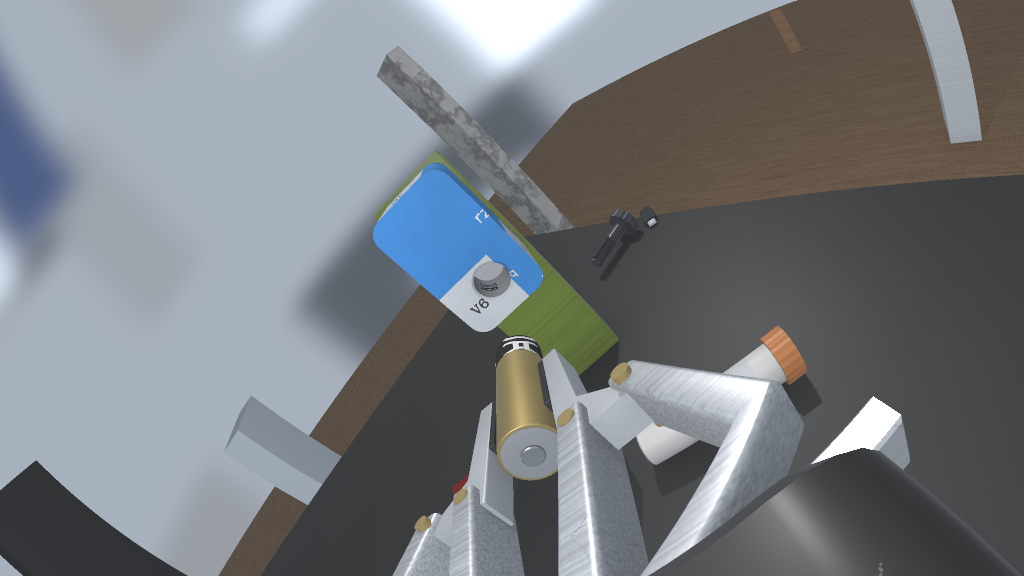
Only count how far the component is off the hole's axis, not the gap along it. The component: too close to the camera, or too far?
Too far
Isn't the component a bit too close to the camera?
No
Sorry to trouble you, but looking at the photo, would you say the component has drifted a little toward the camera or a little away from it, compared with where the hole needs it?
away
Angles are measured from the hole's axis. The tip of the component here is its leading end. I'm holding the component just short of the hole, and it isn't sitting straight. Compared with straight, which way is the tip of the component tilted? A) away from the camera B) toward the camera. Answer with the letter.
A
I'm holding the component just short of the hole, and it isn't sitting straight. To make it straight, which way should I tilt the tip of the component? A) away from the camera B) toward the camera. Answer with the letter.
B
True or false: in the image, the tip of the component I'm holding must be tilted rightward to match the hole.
False
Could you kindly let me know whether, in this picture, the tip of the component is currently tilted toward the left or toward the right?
The tip is tilted toward the right.
